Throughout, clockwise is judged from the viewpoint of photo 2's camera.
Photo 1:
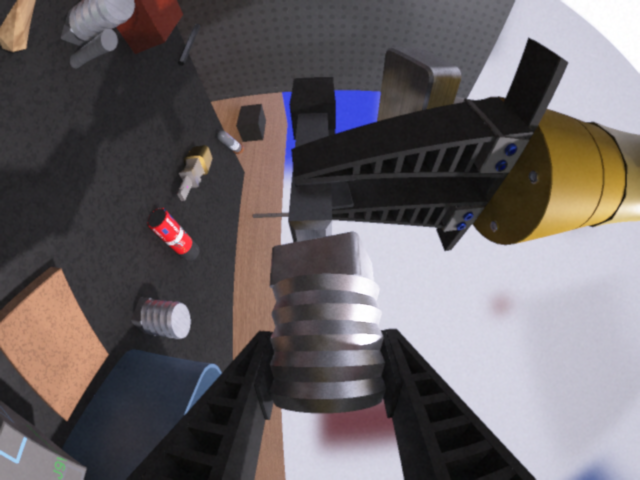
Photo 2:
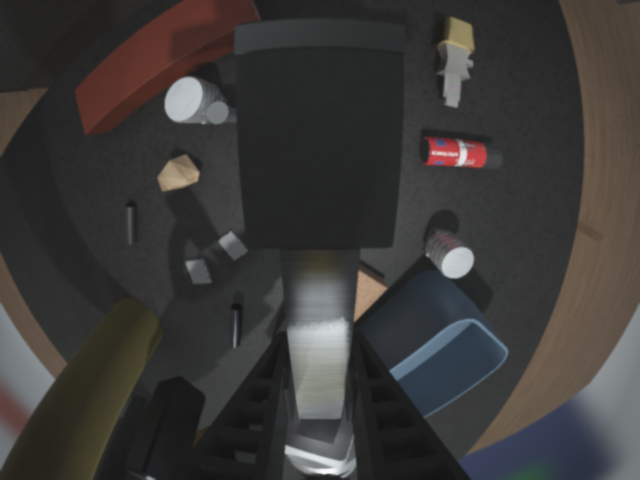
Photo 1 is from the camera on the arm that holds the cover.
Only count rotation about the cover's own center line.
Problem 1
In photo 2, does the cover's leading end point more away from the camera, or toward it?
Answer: Toward
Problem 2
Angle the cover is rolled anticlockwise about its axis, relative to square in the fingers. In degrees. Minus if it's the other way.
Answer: -18.4
